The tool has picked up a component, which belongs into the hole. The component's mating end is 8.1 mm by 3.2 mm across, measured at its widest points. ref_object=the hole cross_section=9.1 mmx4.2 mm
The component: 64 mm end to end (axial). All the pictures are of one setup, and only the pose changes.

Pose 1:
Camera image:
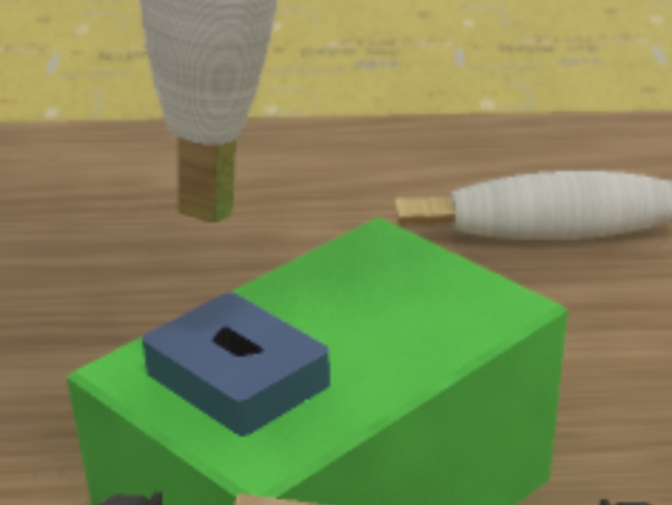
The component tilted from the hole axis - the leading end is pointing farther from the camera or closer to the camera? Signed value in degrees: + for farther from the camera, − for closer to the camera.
3

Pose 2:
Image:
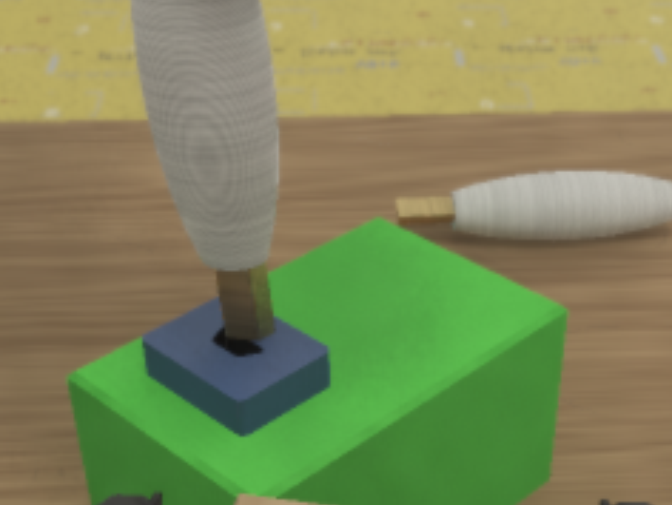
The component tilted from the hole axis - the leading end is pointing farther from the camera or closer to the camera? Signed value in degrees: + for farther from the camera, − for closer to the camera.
-4

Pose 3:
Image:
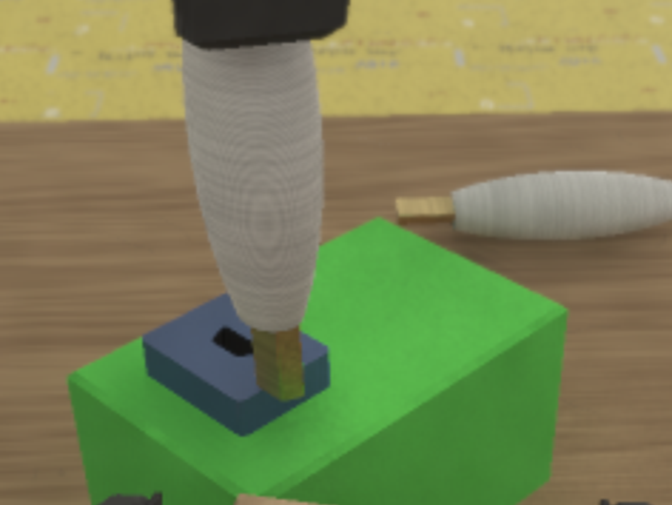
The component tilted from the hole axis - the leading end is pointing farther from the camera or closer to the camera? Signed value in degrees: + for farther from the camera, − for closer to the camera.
1

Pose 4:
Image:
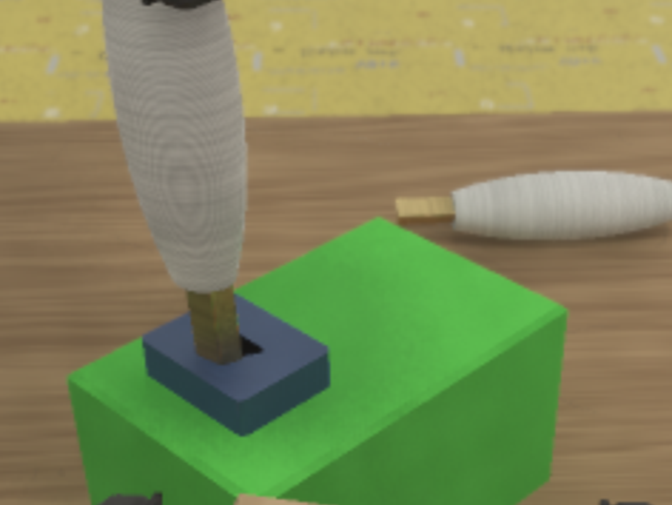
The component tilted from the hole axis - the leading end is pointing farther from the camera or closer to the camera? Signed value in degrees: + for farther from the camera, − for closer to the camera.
-4

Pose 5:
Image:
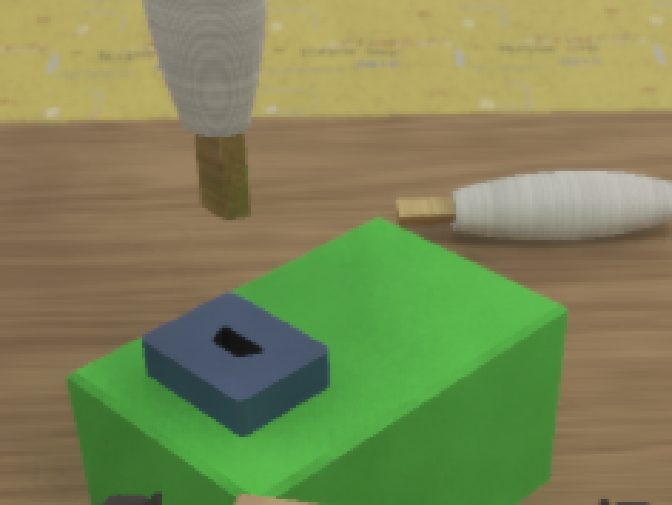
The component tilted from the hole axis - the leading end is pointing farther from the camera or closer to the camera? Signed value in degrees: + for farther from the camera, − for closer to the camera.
0

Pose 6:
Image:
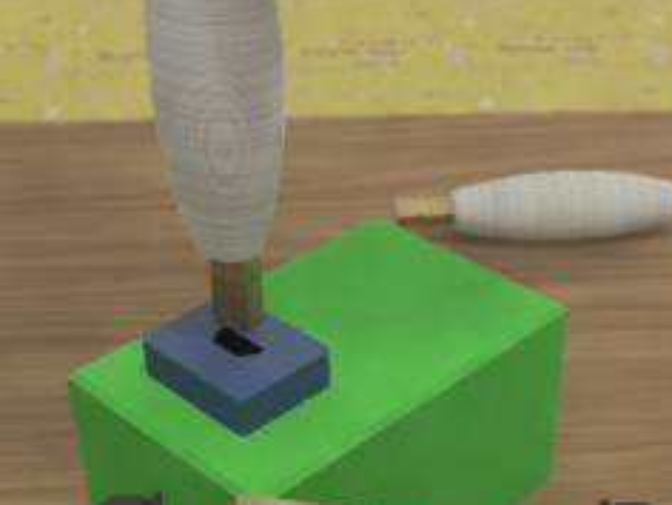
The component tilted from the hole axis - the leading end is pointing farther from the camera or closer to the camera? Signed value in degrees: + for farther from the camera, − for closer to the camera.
0

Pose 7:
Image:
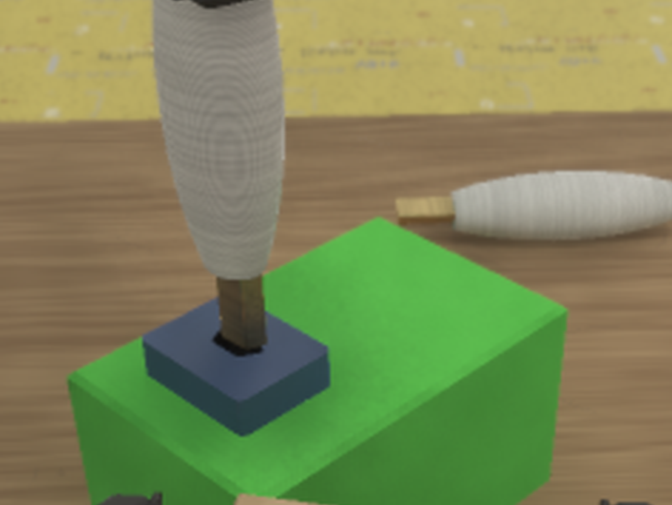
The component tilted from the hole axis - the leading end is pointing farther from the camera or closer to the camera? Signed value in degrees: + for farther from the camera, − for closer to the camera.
0

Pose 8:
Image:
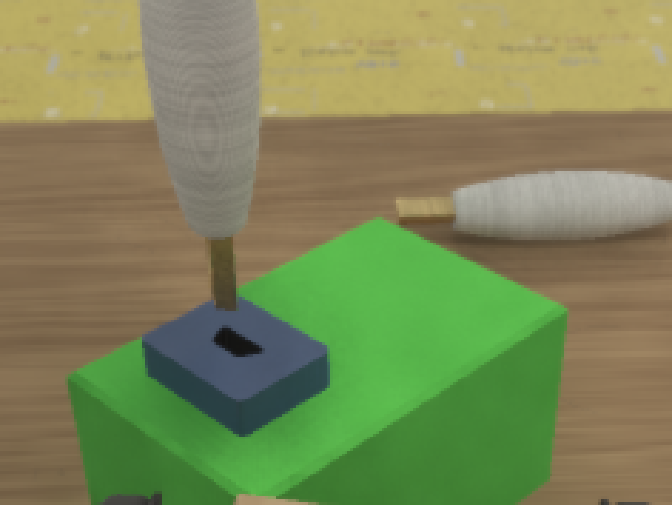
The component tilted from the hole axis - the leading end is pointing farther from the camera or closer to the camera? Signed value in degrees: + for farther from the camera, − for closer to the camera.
0
